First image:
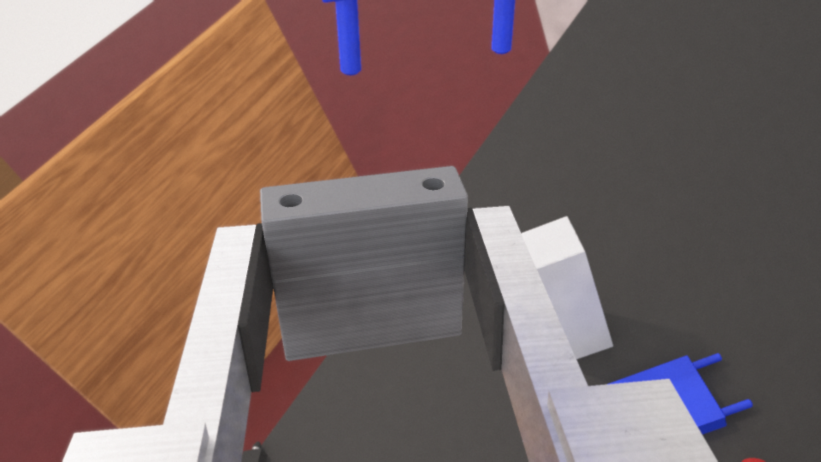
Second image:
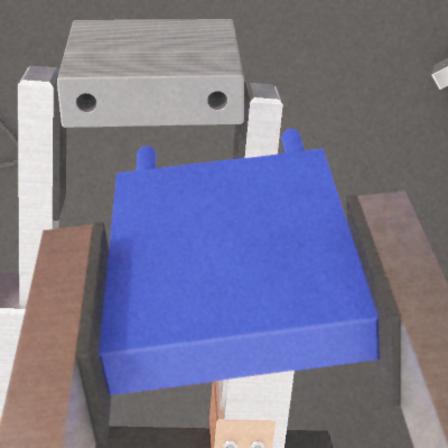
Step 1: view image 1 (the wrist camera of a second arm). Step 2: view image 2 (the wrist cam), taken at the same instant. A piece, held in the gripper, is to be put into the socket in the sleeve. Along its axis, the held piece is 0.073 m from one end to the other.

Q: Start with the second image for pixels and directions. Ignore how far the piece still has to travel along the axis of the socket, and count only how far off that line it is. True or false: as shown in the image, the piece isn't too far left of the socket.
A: True
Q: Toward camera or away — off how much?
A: 1.6 mm toward the camera.
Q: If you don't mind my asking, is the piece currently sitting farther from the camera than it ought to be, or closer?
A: closer
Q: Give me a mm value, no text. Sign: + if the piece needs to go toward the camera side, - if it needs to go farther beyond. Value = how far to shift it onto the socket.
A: -1.6
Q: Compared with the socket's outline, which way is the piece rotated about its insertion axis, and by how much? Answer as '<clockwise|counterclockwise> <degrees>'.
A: counterclockwise 6
